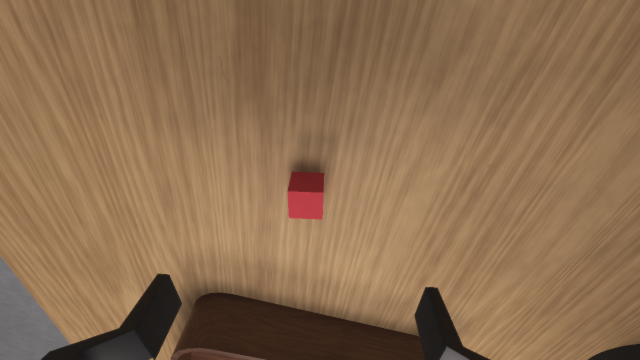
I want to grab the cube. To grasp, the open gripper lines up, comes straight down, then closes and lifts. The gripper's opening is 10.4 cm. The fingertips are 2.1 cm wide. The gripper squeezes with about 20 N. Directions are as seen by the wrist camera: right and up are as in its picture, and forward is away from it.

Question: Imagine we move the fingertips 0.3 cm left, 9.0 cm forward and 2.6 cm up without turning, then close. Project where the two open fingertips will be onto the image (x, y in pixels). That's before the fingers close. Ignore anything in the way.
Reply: (233, 208) and (372, 214)

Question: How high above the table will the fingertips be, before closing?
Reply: 1.1 cm

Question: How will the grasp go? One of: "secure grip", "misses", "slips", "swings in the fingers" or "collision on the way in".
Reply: secure grip
